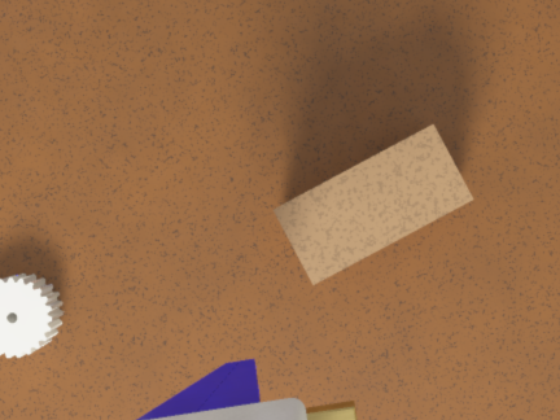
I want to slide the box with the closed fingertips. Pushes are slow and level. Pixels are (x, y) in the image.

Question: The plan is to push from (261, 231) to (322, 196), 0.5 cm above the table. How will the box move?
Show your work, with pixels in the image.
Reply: In the image, it goes mostly right.
The center of mass is at (371, 202).
The push's line passes above the center of mass.
Pushing right, above the center of mass, turns it clockwise.
Answer: It slides, and turns clockwise by about 15° (seen from above).
